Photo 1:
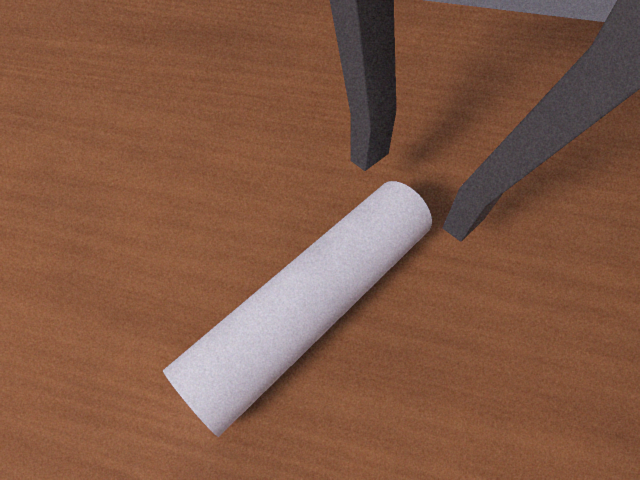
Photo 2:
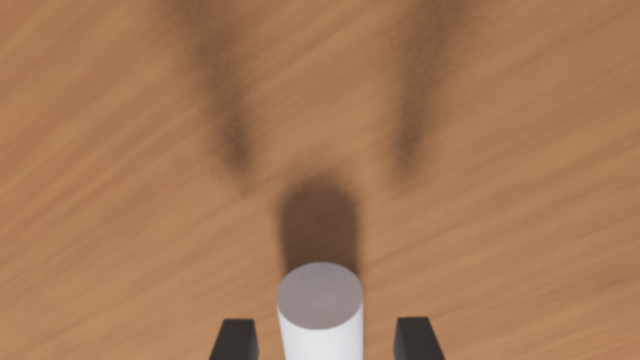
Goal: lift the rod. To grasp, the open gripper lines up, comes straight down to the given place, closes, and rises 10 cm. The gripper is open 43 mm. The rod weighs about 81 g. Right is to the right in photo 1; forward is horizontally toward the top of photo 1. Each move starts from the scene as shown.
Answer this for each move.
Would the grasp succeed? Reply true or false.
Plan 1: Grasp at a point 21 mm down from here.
true
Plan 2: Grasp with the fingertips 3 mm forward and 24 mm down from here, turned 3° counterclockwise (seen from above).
true
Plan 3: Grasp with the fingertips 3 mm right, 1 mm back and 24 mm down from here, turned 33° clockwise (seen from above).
false
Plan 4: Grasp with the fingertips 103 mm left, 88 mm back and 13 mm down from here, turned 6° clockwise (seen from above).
false
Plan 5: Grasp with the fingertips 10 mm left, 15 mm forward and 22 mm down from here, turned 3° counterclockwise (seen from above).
false
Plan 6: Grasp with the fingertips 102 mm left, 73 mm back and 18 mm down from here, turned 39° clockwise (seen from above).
false
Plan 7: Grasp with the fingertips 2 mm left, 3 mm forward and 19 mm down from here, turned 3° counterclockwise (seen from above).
true
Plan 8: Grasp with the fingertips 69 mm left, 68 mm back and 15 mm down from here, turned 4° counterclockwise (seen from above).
true
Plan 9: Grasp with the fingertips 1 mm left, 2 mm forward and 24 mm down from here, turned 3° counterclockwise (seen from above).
true
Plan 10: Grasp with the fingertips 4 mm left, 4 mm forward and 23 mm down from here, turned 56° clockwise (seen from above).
false
